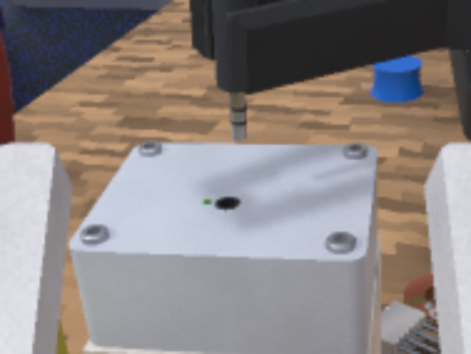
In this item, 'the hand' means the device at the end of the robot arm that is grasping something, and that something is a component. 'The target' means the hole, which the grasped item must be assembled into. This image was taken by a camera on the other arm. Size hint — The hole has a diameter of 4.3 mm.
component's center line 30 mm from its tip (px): [234, 13]
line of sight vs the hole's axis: 60.6°
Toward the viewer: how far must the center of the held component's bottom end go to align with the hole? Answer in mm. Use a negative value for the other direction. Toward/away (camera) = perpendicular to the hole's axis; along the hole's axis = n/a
-0.6
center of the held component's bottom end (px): [239, 138]
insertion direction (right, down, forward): [0.08, 0.87, 0.48]
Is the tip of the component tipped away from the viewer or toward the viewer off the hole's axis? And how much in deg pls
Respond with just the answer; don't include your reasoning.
away, 5.8°
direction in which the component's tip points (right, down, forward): [0.03, 0.83, 0.56]
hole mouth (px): [227, 203]
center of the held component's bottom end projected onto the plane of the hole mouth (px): [245, 202]
